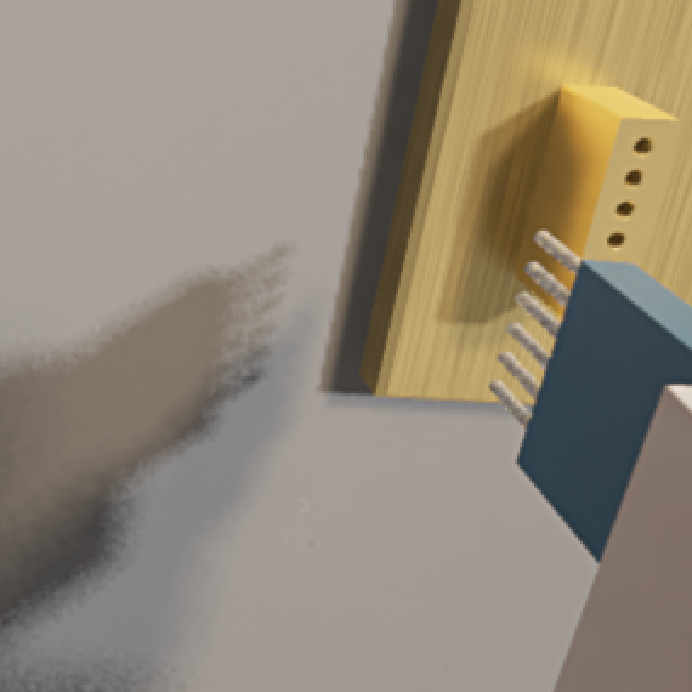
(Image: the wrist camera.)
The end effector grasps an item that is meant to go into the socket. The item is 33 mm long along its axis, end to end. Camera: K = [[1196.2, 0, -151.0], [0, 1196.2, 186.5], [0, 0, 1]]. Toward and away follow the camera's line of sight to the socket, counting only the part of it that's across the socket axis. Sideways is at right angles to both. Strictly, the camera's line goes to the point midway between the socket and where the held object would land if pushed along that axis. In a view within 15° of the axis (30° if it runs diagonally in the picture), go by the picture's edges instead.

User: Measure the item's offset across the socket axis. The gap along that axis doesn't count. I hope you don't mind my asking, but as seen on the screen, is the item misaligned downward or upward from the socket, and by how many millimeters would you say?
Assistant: Downward, 9.7 mm
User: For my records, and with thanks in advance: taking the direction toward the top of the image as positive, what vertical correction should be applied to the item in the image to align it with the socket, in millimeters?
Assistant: +9.7 mm
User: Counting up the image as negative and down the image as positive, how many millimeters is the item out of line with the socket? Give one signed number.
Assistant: +9.7 mm
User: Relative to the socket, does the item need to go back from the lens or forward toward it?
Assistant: Back from the lens, 3.0 mm.
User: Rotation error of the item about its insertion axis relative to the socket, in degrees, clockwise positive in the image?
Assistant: +1.9
